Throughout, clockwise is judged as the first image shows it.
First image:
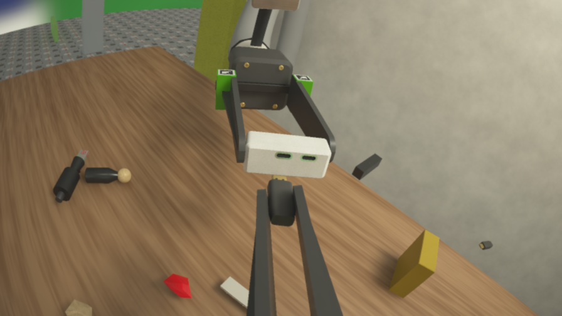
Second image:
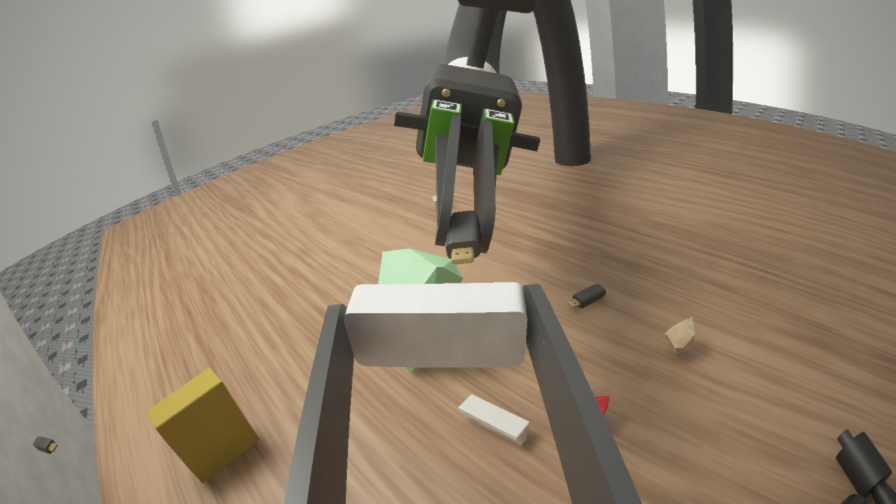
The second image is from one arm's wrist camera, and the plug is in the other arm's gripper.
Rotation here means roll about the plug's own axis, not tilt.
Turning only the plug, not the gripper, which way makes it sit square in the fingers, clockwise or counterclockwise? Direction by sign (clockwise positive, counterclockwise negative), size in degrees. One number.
-18
